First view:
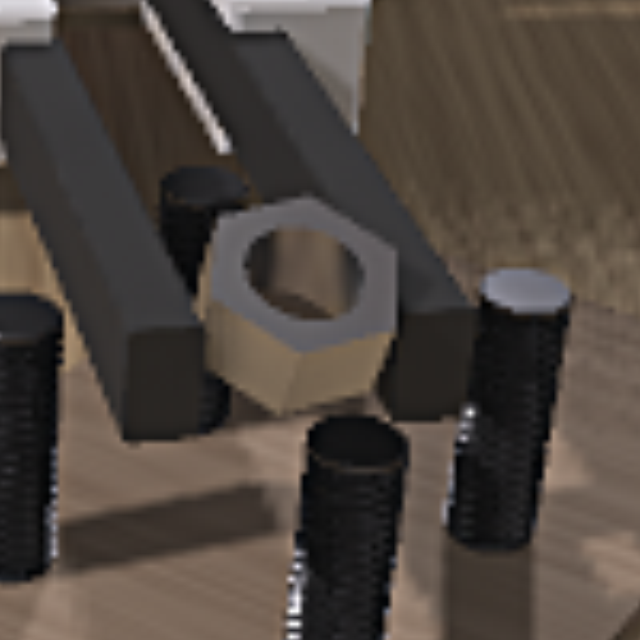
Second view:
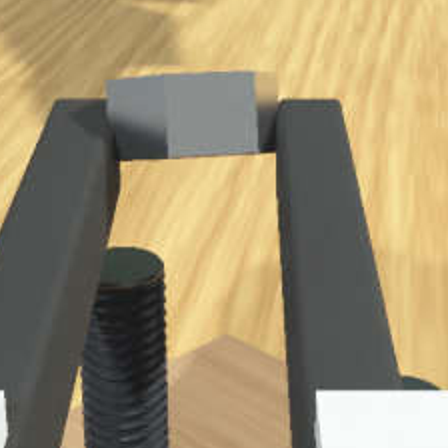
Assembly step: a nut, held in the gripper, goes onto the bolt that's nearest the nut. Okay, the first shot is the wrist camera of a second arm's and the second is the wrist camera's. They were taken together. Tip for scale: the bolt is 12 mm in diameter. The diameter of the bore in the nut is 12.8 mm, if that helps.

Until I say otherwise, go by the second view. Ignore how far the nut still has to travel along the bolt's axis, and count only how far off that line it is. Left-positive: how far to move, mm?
10.3 mm

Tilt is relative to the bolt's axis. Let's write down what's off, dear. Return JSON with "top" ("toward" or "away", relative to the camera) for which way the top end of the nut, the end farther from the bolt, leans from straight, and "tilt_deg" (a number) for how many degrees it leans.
{"top": "away", "tilt_deg": 21}

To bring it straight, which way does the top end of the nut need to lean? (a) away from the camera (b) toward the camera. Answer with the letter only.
b
